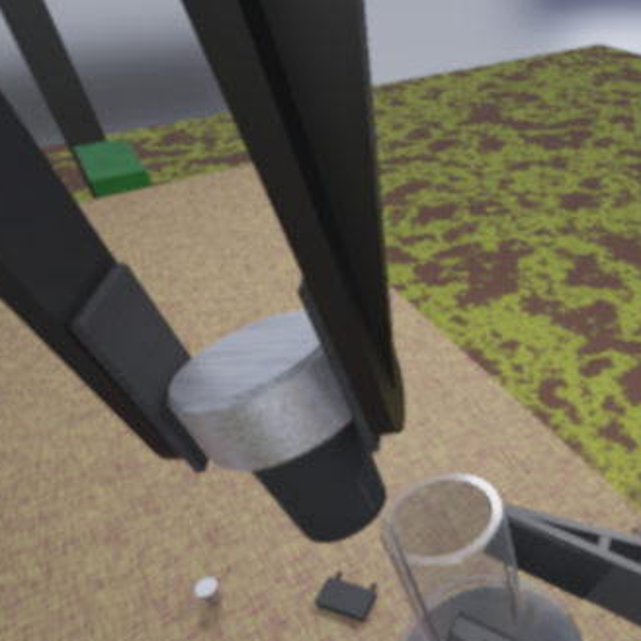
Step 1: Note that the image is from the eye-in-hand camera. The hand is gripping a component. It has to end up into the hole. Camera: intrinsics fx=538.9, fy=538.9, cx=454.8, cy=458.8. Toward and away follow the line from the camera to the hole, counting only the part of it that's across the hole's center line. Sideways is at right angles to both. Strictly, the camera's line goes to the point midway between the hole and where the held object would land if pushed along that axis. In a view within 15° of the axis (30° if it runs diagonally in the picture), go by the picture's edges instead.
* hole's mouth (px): [440, 515]
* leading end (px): [343, 507]
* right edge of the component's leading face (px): [385, 487]
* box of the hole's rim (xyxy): [389, 479, 493, 556]
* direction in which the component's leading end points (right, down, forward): [0.29, 0.75, 0.60]
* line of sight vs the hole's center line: 46°
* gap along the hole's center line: 5 mm
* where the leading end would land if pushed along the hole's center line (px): [351, 525]
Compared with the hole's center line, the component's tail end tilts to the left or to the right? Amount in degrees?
4° left
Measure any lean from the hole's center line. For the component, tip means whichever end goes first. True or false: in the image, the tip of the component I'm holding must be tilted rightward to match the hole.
False
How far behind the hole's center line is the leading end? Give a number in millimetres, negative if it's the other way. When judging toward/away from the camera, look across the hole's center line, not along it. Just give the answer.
7
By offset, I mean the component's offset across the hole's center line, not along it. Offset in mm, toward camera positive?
-7 mm
